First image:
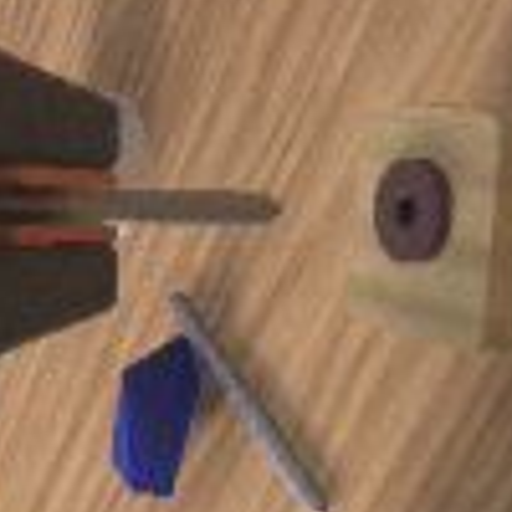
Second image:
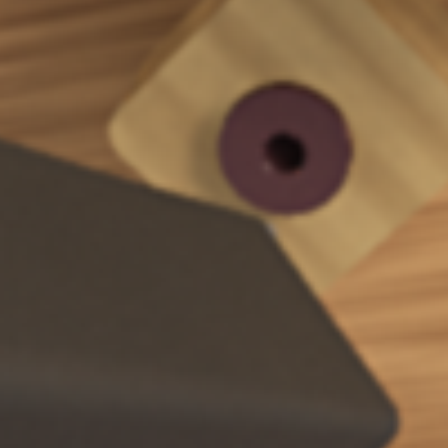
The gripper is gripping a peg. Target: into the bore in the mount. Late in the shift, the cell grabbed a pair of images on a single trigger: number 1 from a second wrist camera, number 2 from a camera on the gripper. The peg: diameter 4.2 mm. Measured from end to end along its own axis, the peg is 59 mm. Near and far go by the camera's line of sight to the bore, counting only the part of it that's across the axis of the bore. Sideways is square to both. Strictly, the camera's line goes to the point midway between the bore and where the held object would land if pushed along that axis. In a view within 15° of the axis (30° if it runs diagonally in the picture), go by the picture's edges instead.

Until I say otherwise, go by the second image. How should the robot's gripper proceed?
It's lined up and straight, so push it straight in.
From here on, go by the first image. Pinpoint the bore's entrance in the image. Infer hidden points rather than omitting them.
(404, 210)
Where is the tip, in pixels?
(280, 208)
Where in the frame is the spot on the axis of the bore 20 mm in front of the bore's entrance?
(276, 208)
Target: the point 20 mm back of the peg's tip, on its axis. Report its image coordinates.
(140, 206)
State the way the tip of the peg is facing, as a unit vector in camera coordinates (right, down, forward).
[0.89, 0.01, 0.46]
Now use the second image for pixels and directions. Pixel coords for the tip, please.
(258, 228)
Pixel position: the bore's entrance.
(284, 154)
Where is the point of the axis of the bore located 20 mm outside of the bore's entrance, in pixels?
(258, 231)
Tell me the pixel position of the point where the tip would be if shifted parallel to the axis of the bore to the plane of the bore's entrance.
(284, 154)
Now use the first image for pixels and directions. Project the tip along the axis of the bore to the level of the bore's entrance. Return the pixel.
(404, 210)
